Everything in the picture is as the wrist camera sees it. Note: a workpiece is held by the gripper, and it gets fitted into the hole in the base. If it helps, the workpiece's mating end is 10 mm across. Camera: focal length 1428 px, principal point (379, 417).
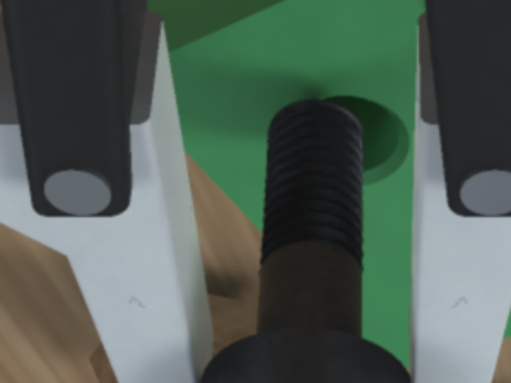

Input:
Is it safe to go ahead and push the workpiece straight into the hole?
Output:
No. Move the workpiece 3 mm right and 5 mm away from the camera. Then push it straight in.

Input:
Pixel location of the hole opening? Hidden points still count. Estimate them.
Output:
(344, 143)

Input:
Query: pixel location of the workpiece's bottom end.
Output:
(316, 131)

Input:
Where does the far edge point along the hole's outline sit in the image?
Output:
(343, 181)

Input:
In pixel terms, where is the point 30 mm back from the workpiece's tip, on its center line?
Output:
(307, 372)

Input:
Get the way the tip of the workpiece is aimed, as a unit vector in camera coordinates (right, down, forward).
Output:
[0.00, -0.83, 0.55]

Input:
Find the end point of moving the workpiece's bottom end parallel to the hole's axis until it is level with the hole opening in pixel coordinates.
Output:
(316, 110)

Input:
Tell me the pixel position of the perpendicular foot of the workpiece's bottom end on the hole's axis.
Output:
(344, 164)

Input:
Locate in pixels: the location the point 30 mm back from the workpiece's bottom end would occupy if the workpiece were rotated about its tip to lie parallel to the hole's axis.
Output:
(307, 372)
